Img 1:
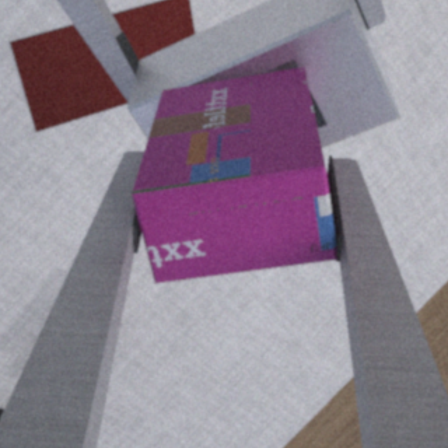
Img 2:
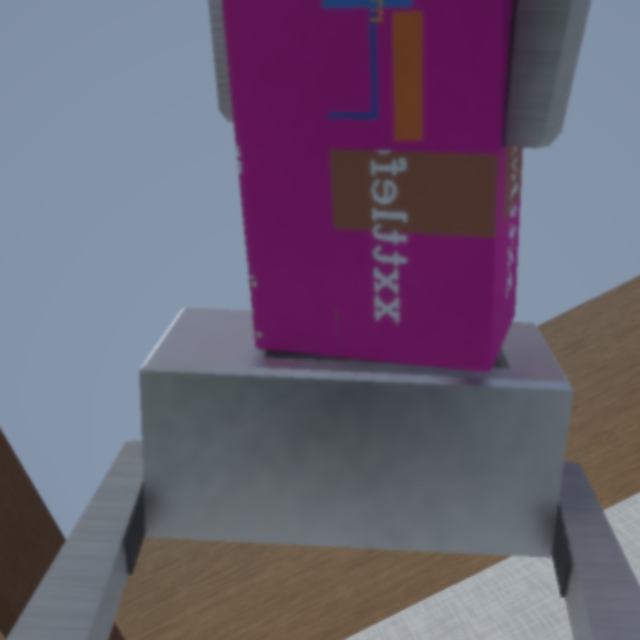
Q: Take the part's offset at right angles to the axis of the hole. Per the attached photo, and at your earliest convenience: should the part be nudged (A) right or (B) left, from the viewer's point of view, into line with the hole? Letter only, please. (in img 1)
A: A
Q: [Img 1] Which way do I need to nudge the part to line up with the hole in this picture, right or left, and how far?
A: Right, 1.7 mm
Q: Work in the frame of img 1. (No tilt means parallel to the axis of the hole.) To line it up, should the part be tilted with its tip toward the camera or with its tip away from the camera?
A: Tilt it 9.4° with its tip toward the camera.
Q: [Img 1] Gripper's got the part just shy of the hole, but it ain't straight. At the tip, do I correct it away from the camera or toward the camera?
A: Toward
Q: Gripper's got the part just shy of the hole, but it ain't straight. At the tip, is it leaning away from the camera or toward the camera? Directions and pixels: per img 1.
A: Away
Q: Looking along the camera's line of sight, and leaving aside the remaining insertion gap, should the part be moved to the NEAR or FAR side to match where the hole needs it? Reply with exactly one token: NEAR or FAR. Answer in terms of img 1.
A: FAR
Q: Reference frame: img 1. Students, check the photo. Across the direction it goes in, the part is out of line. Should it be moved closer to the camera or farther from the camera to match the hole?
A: Farther
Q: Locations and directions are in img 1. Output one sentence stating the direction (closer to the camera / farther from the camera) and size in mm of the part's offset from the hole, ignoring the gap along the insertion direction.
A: The part is 3.0 mm closer to the camera.
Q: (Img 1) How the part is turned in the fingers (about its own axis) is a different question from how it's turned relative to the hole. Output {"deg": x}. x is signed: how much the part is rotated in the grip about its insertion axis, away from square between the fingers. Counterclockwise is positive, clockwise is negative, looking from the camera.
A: {"deg": 11.5}
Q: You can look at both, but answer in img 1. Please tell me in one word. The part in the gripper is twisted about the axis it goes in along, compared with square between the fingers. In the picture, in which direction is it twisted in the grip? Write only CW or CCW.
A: CCW
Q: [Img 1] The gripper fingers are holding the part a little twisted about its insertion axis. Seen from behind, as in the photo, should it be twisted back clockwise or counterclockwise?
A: Clockwise
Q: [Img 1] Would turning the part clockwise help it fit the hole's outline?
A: No.
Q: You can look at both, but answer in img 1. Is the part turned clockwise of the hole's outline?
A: Yes.
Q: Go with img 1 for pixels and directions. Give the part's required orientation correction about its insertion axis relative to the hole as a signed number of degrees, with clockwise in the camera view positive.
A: -16.7°
